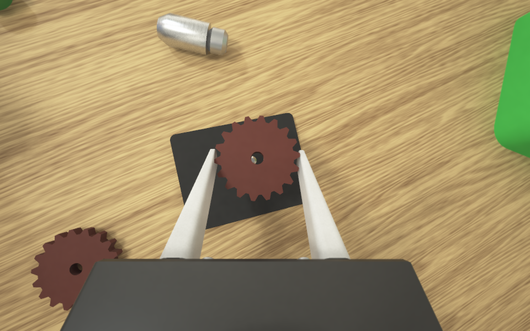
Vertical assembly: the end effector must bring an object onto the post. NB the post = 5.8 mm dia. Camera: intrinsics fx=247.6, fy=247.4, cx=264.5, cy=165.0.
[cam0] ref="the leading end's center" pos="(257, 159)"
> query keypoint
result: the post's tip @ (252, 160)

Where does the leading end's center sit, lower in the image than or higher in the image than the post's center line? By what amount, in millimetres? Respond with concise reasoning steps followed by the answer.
Leading end at (257, 159), post at (252, 160)
Gap along the axis ≈ 3.7 mm
Pushed straight on, it lands at (256, 159)
Its miss has a component of 0.8 px up in the image
Scale that way ≈ 1.53 px/mm
Offset = 0.8 / 1.53 = 0.5 mm
Answer: Higher, 0.5 mm

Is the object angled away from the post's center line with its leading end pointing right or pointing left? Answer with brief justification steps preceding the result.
Leading end at (257, 159)
10 mm back along its center line: (257, 157)
If it were straight, that would be at (259, 157)
The difference has a component of 2.2 px left
At about 1.67 px/mm, that's 2.2 / 1.67 = 1.3 mm
Its rear end leans asin(1.3 / 10) = 7° that way, so its leading end points right
Answer: Right
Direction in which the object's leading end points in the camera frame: [-0.03, 0.04, 1.00]
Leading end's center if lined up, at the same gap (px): (253, 159)
